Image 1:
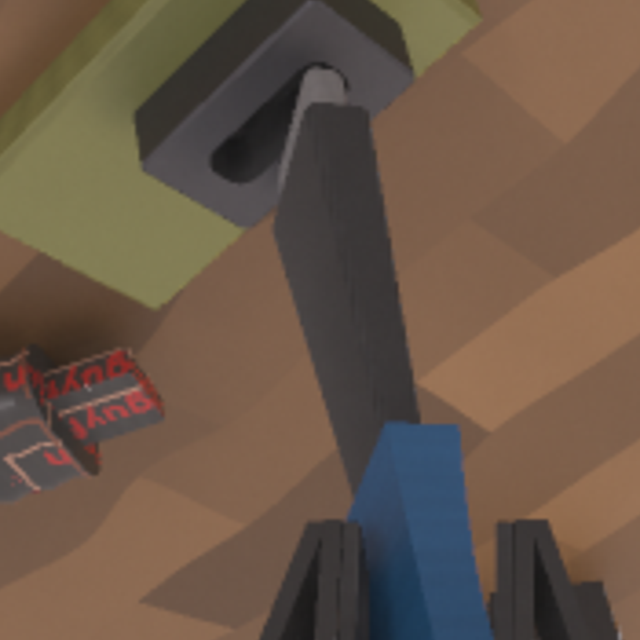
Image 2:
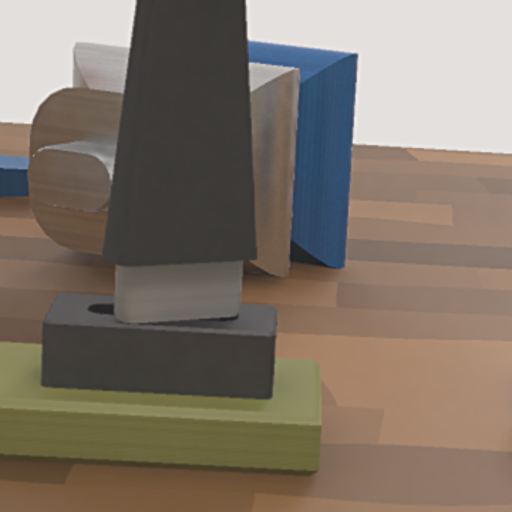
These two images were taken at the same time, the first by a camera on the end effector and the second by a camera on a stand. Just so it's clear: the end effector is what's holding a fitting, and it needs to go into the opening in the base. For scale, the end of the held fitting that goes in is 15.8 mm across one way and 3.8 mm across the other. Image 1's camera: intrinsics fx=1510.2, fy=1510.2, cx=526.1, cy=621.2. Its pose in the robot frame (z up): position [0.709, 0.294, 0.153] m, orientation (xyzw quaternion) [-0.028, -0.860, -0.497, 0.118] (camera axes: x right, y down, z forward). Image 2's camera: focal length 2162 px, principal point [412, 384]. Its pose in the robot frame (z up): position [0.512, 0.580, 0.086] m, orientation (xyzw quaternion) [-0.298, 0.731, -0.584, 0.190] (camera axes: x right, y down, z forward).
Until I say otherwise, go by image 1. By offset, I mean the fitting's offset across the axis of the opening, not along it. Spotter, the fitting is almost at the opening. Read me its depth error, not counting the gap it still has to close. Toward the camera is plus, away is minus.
-1 mm
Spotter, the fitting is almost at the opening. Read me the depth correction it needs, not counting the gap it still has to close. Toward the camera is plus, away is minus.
+1 mm
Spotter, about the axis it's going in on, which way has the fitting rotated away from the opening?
Counterclockwise
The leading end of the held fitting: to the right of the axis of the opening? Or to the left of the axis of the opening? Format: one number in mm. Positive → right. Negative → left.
3
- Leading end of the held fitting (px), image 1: [308, 127]
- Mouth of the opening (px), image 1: [278, 125]
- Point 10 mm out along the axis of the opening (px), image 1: [293, 193]
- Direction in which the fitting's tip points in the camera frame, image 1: [-0.23, -0.85, 0.48]
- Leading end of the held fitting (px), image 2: [177, 316]
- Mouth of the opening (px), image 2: [163, 312]
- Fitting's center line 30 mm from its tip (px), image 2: [188, 63]
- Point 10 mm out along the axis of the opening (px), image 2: [167, 230]
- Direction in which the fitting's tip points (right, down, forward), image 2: [-0.07, 0.97, 0.25]
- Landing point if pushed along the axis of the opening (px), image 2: [177, 317]
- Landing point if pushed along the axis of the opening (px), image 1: [308, 126]
